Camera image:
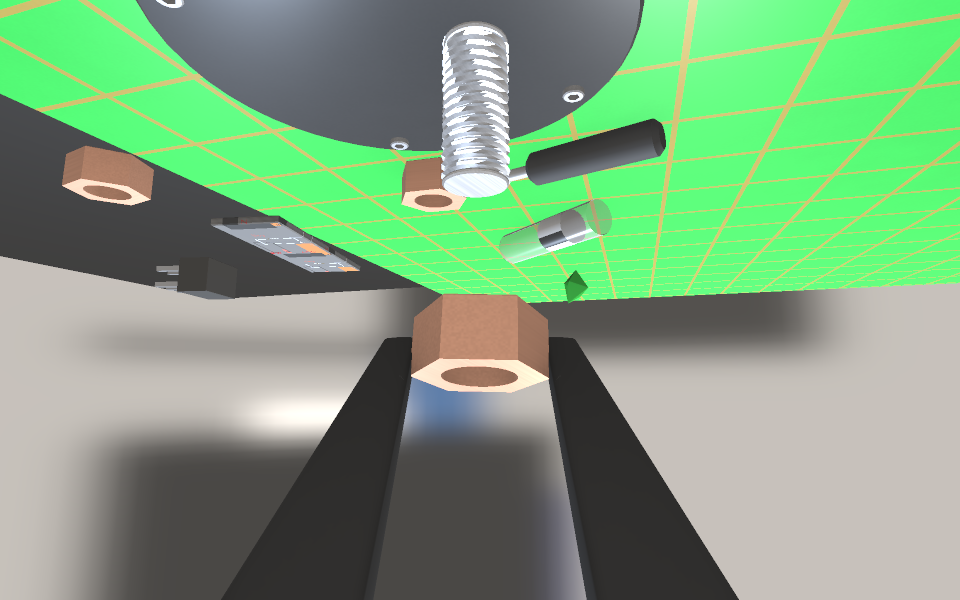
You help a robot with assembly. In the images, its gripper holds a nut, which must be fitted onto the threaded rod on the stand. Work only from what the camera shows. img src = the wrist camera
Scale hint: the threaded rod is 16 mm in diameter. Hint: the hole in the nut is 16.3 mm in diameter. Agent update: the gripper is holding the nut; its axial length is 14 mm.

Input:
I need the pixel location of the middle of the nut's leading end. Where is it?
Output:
x=480, y=317
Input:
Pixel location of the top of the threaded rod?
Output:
x=475, y=186
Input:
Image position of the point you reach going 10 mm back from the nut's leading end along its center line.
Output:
x=479, y=360
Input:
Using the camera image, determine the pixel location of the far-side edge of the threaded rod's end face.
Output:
x=475, y=197
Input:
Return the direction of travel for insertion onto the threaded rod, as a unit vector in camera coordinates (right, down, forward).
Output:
[0.00, -0.99, 0.16]
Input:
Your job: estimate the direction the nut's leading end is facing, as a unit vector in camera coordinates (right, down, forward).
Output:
[0.02, -0.92, 0.40]
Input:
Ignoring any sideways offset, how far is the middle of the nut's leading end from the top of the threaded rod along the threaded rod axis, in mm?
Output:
30 mm
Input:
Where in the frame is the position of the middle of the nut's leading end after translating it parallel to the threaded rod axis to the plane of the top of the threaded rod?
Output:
x=480, y=188
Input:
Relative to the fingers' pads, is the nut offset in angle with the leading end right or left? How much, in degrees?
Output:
1° right
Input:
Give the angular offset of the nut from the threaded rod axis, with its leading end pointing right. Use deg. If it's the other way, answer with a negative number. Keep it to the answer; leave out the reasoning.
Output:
1
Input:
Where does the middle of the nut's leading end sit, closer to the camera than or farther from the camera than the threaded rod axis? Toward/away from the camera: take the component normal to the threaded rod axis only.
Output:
Farther
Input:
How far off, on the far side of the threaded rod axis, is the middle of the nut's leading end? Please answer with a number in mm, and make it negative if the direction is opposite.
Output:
1
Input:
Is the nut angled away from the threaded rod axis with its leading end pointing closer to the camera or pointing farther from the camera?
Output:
Farther
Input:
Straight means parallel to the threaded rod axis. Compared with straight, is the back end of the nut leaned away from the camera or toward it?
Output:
Toward the camera
